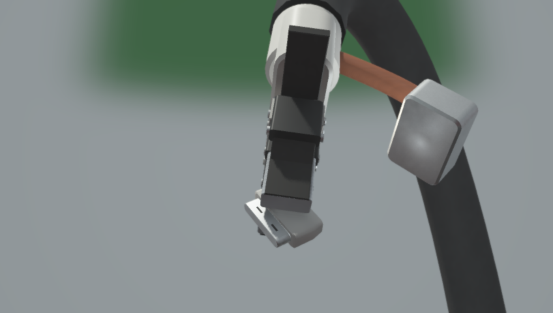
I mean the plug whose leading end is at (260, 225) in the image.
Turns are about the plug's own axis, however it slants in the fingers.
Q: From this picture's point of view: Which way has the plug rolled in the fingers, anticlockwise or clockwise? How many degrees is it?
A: anticlockwise, 6°
